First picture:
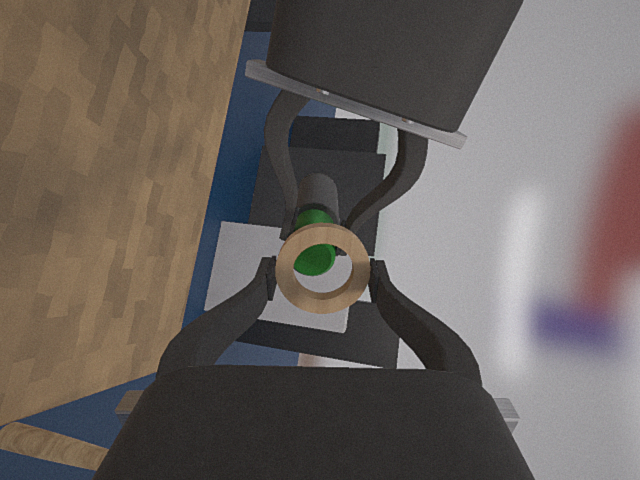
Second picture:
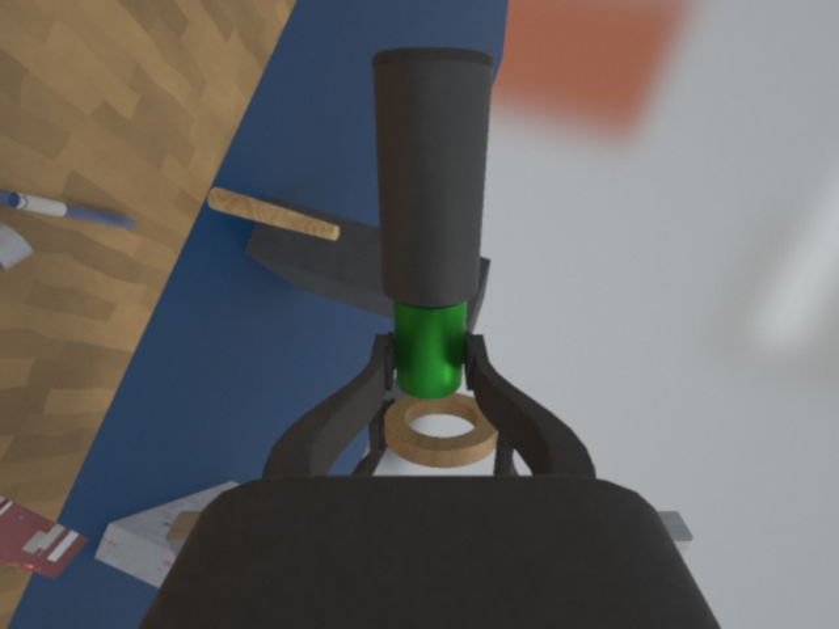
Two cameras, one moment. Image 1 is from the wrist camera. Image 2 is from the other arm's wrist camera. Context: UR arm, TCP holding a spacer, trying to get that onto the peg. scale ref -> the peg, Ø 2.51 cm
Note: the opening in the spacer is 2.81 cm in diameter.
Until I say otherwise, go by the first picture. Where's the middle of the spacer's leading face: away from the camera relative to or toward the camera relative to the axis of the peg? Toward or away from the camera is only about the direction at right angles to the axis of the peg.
toward
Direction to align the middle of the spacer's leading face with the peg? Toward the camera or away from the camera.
away
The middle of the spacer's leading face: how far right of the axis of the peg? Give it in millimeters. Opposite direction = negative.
5.9
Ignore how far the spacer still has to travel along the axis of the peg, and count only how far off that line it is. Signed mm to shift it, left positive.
5.9 mm
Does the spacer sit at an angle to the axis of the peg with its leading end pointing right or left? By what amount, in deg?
left, 2 degrees
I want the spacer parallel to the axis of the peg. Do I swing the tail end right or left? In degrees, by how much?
left, 2 degrees
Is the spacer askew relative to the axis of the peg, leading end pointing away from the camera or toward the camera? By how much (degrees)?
away, 10 degrees
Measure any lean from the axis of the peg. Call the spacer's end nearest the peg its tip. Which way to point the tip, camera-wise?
Toward the camera.
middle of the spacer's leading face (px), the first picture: [322, 266]
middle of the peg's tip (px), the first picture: [311, 258]
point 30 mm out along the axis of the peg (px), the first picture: [308, 294]
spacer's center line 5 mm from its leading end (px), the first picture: [323, 270]
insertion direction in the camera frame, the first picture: [0.00, -0.48, 0.88]
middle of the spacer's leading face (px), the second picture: [441, 416]
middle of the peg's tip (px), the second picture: [428, 383]
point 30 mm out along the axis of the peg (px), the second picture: [428, 443]
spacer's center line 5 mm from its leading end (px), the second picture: [441, 427]
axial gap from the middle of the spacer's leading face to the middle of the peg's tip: 12.0 mm
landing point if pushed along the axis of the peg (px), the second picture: [442, 390]
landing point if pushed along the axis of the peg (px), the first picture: [323, 253]
